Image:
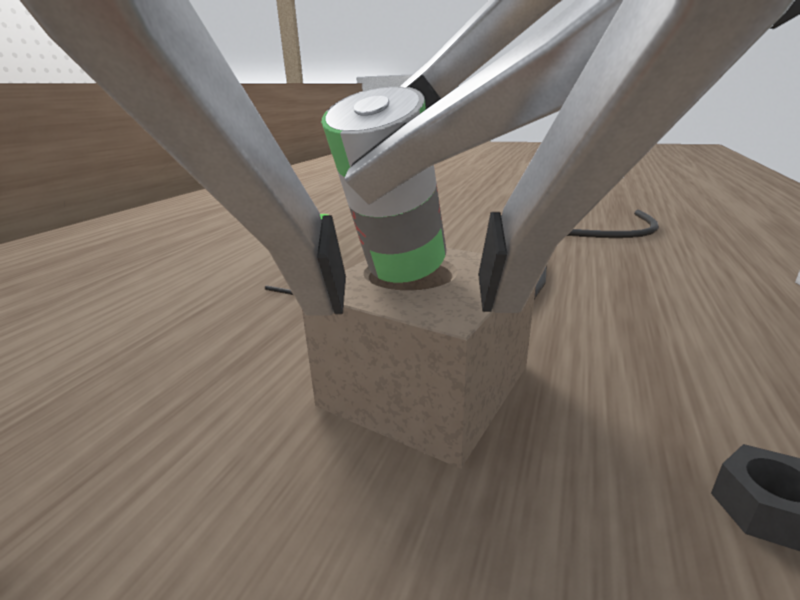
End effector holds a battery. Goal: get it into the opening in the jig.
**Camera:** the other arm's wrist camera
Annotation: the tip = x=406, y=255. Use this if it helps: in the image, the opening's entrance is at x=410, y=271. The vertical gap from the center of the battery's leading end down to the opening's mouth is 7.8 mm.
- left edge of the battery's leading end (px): x=367, y=260
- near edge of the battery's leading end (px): x=409, y=282
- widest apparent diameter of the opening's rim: 84 px
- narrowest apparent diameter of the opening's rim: 31 px
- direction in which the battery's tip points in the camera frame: [0.19, 0.69, 0.70]
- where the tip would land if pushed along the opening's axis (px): x=406, y=272
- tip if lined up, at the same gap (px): x=409, y=253
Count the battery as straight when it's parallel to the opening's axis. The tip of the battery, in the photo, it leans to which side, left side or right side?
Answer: right
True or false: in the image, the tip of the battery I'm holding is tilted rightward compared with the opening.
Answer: True
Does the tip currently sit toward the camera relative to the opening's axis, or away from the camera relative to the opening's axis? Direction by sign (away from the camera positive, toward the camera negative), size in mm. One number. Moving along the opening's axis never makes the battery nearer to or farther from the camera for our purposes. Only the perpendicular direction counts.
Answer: -1.7
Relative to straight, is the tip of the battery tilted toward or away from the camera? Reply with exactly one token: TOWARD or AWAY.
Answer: AWAY
